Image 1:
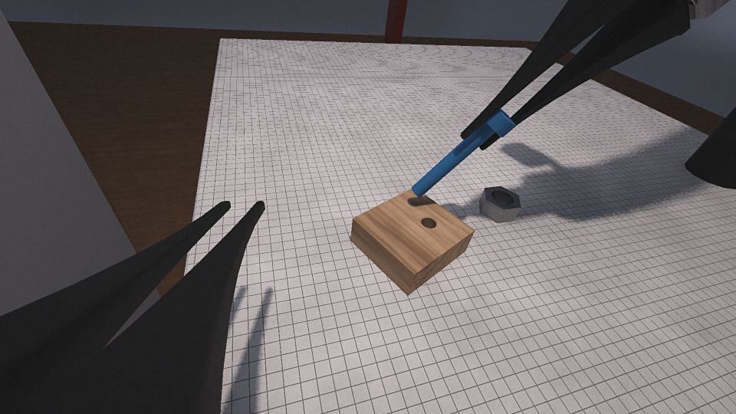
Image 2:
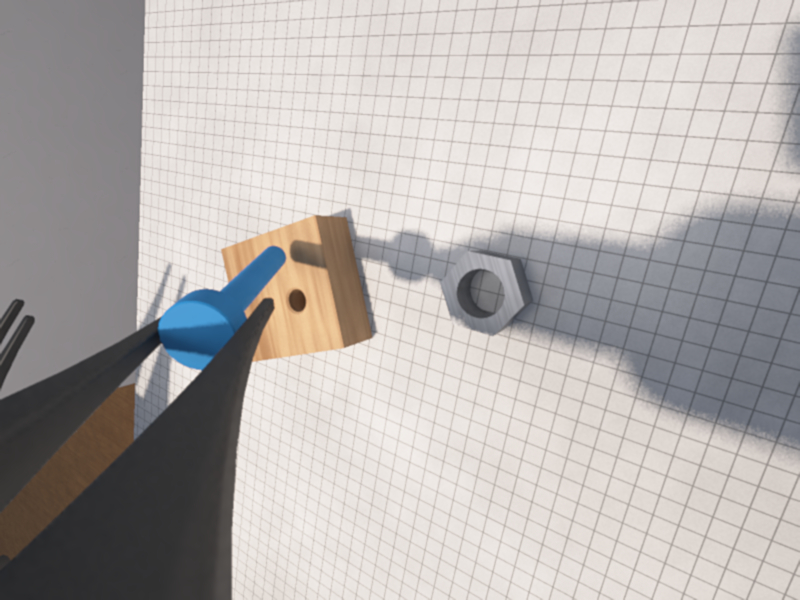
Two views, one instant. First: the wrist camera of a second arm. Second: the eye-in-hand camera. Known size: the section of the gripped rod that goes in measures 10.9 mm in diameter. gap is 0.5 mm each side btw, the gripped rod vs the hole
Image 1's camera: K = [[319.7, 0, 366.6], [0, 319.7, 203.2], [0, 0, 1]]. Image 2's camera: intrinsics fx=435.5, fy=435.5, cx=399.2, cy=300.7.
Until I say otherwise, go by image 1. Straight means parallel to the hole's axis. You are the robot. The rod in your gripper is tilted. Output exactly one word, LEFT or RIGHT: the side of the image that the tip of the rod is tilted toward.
LEFT
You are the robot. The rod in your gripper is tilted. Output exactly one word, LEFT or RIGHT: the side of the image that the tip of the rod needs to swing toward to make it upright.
RIGHT
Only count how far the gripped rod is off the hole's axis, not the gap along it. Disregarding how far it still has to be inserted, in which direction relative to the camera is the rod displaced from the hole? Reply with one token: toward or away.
away
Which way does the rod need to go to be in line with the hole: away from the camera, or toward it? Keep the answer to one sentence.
It needs to go toward the camera.
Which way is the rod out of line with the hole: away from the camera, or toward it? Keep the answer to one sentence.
It is out of line away from the camera.
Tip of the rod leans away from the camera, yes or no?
No
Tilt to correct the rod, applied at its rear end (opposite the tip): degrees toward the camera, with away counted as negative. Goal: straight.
11°
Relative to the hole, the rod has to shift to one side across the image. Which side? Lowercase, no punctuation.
right
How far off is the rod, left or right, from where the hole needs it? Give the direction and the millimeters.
15.9 mm left
